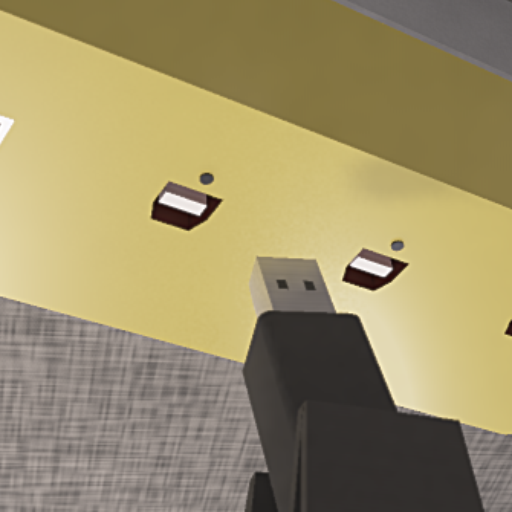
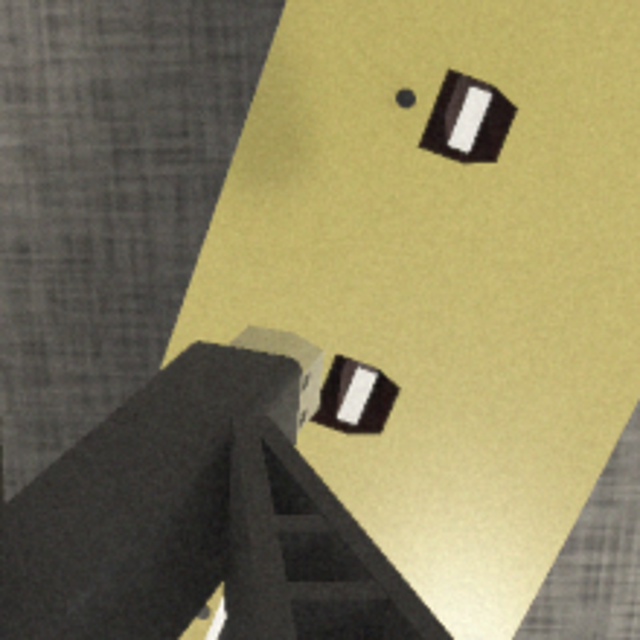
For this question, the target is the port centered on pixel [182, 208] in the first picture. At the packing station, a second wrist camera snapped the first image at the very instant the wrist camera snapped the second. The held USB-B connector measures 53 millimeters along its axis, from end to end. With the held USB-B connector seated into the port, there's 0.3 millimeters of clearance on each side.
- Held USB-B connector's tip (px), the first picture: (279, 279)
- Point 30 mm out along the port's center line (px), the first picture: (186, 392)
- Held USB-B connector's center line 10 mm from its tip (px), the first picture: (296, 331)
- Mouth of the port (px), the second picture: (356, 399)
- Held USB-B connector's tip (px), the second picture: (284, 371)
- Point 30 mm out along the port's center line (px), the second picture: (343, 552)
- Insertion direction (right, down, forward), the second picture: [0.19, -0.41, 0.89]
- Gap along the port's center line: 17.1 mm
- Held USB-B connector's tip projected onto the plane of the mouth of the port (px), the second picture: (297, 300)
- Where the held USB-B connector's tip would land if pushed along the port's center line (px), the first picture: (269, 183)
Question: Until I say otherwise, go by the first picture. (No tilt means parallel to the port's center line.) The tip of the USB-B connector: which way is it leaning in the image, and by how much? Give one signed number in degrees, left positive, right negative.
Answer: 8°
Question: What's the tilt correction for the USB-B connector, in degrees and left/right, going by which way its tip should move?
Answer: 8° right
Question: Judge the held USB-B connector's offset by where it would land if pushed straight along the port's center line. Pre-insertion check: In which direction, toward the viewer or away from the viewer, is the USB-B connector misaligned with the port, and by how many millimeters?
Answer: Toward the viewer, 3.7 mm
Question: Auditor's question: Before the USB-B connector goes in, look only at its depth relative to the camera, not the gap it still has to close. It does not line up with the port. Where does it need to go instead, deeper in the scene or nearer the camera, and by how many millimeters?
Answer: Deeper in the scene, 3.7 mm
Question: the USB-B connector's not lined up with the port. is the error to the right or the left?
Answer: to the right
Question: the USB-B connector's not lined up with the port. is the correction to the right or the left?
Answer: to the left
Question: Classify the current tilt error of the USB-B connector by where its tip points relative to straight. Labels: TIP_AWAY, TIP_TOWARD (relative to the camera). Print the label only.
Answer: TIP_AWAY
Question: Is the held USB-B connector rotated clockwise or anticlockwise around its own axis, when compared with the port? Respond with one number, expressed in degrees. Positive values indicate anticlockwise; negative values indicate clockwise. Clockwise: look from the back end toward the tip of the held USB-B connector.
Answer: 16
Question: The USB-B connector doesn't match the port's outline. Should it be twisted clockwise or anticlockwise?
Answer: clockwise
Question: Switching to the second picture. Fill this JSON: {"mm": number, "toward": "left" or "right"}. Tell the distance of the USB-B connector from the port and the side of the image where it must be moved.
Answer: {"mm": 7.5, "toward": "right"}
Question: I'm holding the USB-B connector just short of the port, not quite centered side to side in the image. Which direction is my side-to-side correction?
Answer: Rightward.
